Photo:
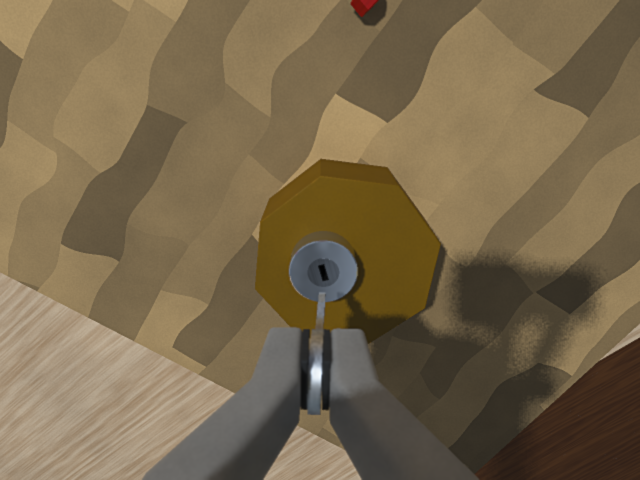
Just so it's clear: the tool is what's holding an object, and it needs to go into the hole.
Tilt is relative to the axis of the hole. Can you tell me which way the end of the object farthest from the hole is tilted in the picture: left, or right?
Left

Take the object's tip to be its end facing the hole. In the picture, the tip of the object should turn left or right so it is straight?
left

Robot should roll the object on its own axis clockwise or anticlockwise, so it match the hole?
anticlockwise
